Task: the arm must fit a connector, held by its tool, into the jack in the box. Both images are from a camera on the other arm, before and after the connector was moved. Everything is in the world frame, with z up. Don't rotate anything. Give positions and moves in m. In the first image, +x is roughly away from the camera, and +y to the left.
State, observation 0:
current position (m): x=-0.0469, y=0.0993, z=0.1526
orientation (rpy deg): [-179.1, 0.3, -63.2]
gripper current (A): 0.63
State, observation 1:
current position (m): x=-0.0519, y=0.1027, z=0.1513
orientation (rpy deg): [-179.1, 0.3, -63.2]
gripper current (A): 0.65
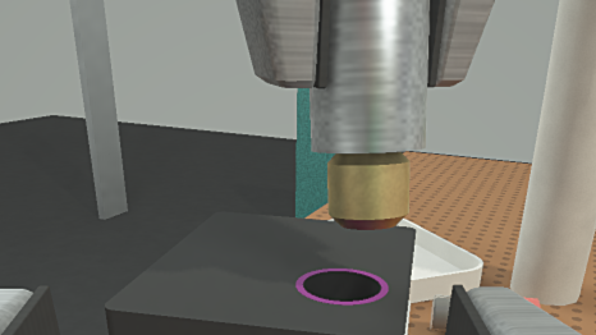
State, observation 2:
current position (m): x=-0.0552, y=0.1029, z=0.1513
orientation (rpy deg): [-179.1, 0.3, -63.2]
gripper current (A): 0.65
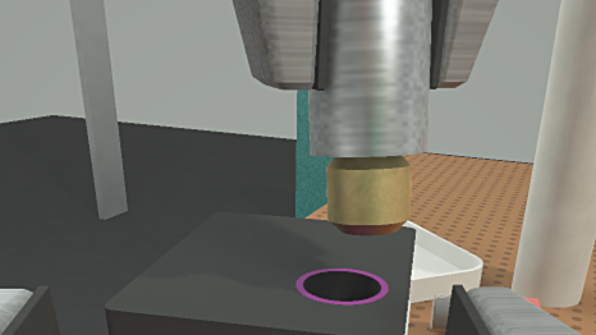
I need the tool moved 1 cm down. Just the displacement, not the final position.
x=0.0000, y=0.0000, z=-0.0100
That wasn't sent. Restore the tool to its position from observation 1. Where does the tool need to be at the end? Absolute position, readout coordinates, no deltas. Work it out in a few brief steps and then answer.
Now at x=-0.0552, y=0.1029, z=0.1513
Move by x=0.0033, y=-0.0002, z=0.0000
x: -0.0552 + 0.0033 = -0.0519
y: 0.1029 - 0.0002 = 0.1027
z: 0.1513 + 0.0000 = 0.1513
Final answer: x=-0.0519, y=0.1027, z=0.1513
